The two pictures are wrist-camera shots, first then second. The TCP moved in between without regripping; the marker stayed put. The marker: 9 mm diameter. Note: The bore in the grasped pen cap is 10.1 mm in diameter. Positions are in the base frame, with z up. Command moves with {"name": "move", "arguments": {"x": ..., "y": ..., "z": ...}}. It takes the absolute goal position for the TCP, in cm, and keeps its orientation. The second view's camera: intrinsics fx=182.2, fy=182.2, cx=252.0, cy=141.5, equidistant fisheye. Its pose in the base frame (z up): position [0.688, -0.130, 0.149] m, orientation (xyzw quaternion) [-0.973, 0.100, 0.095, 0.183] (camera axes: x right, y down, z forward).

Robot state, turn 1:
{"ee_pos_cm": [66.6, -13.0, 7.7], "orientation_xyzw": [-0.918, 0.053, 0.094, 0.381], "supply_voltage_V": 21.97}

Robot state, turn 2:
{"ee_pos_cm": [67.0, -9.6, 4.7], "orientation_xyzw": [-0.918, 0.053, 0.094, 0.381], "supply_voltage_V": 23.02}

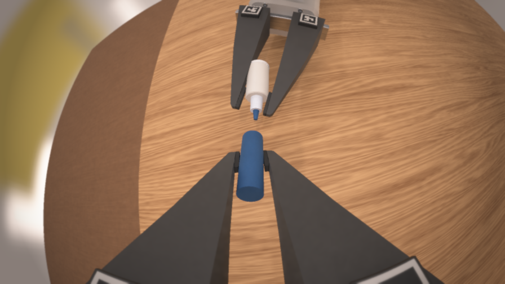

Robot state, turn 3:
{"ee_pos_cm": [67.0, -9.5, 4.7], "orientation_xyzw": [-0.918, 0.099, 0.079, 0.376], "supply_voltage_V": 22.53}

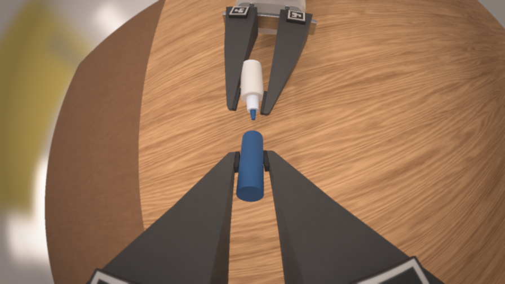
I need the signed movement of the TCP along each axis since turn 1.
[0.4, 3.5, -3.0]
